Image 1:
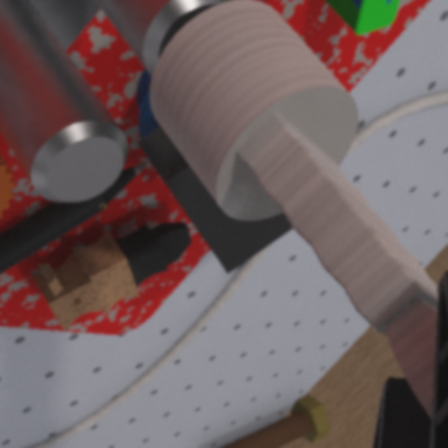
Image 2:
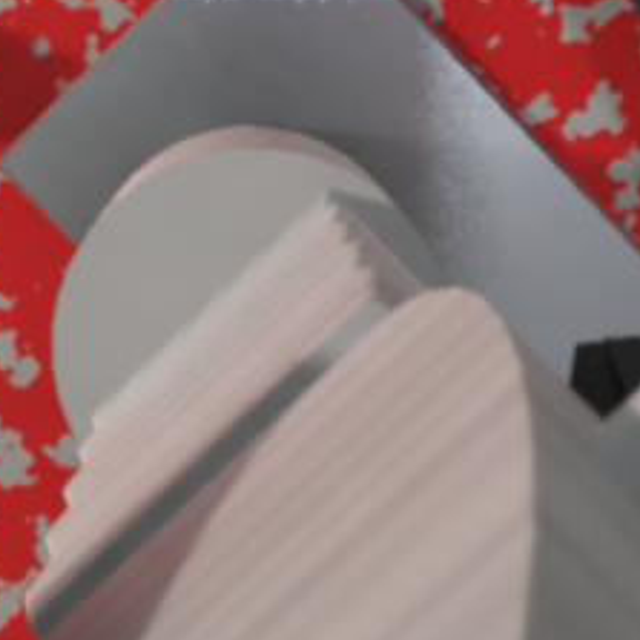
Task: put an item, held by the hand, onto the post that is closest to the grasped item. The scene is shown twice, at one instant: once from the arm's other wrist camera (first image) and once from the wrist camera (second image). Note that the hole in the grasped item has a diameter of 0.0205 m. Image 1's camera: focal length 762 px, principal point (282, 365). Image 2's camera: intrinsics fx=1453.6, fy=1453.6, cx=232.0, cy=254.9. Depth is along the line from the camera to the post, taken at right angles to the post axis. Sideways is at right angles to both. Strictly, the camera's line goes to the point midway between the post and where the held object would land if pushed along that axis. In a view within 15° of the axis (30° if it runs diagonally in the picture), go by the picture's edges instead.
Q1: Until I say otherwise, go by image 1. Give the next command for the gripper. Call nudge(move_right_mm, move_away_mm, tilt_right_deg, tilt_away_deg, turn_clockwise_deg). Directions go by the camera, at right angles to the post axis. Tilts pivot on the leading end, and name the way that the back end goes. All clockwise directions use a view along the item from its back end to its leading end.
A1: nudge(-0.1, 0.0, 0, 0, 0)
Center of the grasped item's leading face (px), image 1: (220, 72)
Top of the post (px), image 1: (198, 45)
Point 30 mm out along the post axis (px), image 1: (286, 156)
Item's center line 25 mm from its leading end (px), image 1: (295, 166)
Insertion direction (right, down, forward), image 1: [-0.53, -0.77, 0.36]
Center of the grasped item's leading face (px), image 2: (250, 291)
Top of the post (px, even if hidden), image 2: (249, 276)
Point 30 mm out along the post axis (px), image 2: (254, 348)
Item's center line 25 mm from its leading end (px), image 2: (253, 356)
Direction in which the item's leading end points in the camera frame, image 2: [0.00, -0.15, 0.99]
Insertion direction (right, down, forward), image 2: [0.00, -0.15, 0.99]
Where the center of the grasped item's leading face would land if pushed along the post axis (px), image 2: (249, 276)
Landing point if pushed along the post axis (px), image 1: (198, 45)
